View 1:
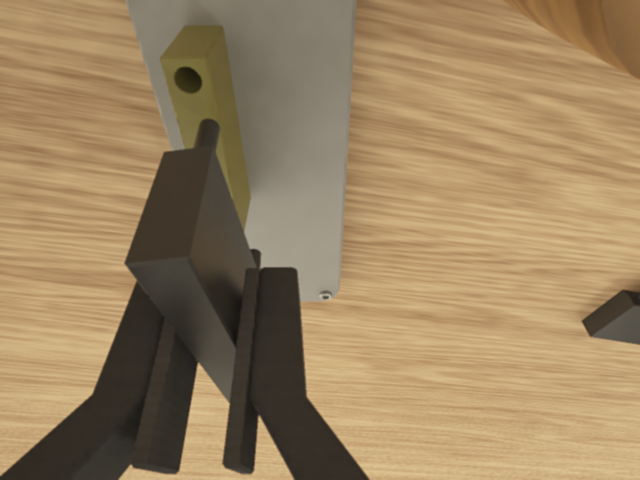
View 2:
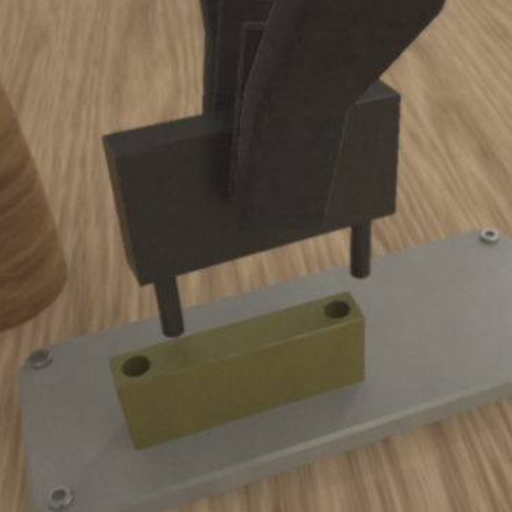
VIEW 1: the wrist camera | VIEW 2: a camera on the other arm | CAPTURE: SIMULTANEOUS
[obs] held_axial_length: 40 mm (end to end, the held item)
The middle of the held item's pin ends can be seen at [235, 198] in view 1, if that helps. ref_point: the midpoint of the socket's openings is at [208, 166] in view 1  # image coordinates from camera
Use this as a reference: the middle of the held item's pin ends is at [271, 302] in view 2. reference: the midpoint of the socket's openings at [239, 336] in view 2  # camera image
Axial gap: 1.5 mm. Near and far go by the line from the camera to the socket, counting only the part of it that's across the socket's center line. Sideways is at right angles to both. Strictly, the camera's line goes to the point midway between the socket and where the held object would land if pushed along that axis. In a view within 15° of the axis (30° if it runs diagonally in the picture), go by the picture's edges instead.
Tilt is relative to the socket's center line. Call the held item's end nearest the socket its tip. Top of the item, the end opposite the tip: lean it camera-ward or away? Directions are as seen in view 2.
Camera-ward

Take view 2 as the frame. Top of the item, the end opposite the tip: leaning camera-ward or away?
Away

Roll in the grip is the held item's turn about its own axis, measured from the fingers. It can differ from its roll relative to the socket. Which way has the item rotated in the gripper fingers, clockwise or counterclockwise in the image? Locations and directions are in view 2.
Counterclockwise

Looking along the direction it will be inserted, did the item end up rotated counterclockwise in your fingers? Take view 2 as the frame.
Yes

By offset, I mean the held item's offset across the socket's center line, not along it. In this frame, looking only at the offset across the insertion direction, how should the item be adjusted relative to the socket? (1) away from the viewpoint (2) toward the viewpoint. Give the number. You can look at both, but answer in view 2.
2

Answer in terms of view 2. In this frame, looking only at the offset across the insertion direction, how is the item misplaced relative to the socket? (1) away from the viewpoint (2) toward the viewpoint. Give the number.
1

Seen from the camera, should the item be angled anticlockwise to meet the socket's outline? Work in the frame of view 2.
No

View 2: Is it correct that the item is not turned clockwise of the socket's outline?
Yes

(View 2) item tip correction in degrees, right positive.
1.6

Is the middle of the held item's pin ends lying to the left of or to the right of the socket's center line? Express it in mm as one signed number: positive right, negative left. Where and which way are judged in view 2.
6.8
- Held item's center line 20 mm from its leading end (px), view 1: [227, 263]
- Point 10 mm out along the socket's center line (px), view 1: [199, 194]
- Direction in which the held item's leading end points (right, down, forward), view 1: [-0.06, -0.74, 0.67]
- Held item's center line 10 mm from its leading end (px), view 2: [268, 260]
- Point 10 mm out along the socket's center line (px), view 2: [233, 297]
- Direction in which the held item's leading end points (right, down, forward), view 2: [0.01, 0.80, 0.60]
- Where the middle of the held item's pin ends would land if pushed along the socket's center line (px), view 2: [271, 308]
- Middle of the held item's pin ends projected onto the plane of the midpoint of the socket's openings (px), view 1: [236, 194]

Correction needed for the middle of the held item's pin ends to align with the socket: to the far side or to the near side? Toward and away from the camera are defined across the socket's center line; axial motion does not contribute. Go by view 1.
Near side
